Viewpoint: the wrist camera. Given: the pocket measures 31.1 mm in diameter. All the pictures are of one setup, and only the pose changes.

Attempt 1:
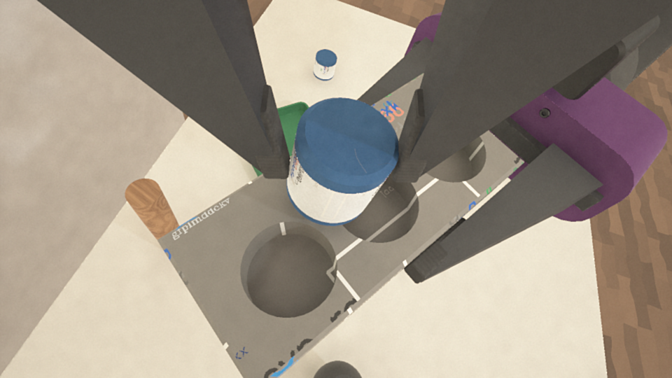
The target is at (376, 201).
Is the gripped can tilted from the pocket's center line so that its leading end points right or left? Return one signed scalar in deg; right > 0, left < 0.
-8
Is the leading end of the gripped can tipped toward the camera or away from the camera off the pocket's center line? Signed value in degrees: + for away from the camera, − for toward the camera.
-3
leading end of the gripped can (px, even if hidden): (327, 189)
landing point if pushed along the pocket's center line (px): (327, 191)

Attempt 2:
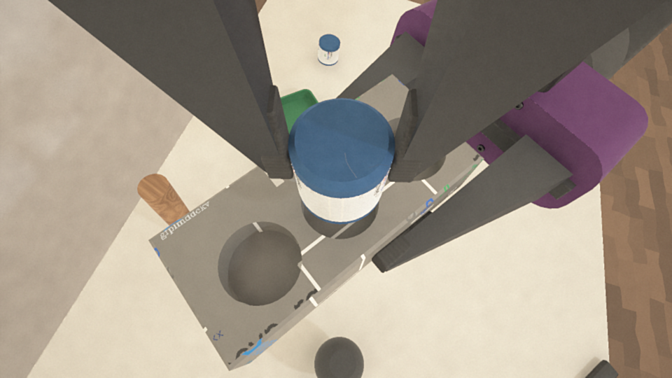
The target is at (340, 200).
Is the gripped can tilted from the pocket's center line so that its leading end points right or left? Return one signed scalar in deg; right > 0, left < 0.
0
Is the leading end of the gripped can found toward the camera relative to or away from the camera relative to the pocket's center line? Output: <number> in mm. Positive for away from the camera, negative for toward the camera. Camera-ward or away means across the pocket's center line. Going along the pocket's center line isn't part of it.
0.0
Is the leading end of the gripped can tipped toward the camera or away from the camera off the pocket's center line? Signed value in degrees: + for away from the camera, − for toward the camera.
0
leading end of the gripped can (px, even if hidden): (340, 186)
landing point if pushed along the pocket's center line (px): (340, 200)

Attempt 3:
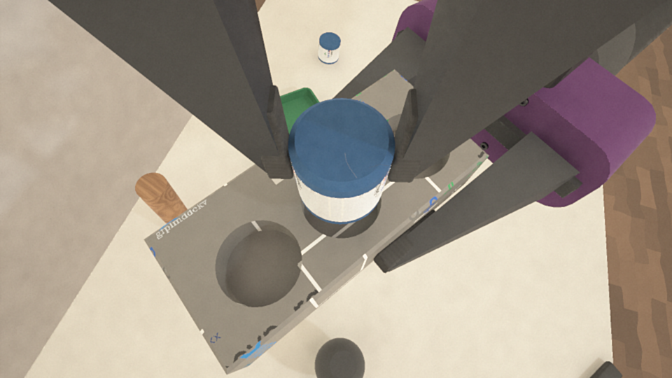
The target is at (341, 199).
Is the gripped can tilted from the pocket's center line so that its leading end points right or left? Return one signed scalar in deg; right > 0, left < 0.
0
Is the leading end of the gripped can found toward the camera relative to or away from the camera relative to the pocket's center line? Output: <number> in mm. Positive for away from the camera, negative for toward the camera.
0.7
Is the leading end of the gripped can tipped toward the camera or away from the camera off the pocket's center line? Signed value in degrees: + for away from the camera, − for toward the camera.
0
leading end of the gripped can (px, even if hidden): (340, 186)
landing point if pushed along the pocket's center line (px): (340, 197)

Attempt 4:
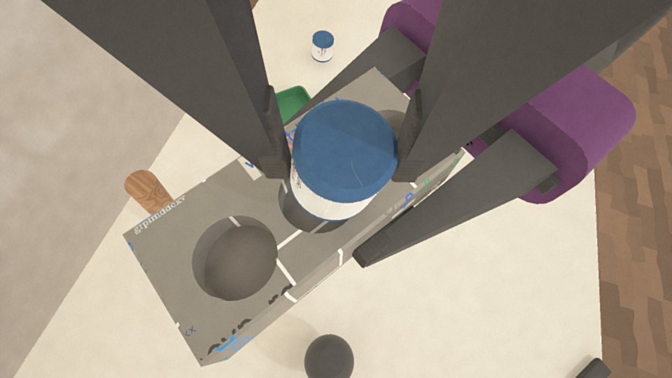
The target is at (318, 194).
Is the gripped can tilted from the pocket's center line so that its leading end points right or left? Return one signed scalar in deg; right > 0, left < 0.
-8
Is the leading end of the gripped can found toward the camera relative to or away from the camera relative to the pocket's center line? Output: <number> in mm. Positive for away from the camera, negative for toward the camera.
-0.6
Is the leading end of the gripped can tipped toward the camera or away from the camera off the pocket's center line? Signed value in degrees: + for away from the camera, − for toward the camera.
6
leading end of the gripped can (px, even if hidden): (331, 182)
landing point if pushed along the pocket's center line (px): (331, 194)

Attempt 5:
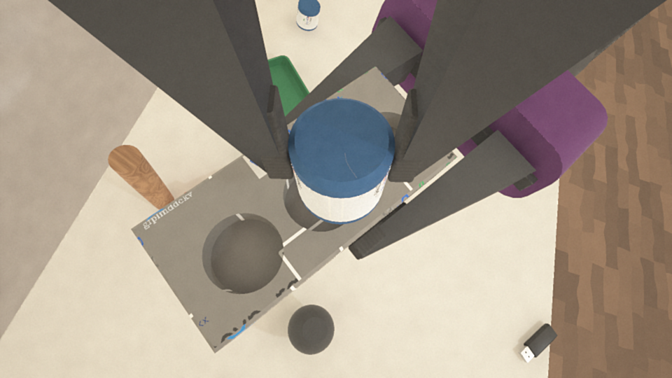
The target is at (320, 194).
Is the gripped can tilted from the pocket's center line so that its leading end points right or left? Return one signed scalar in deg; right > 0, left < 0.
5
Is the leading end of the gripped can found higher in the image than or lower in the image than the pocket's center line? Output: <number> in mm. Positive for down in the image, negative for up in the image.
2.3
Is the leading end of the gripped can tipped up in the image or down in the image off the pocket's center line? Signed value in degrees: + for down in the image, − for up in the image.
6
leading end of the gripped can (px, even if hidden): (340, 186)
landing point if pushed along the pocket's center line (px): (335, 200)
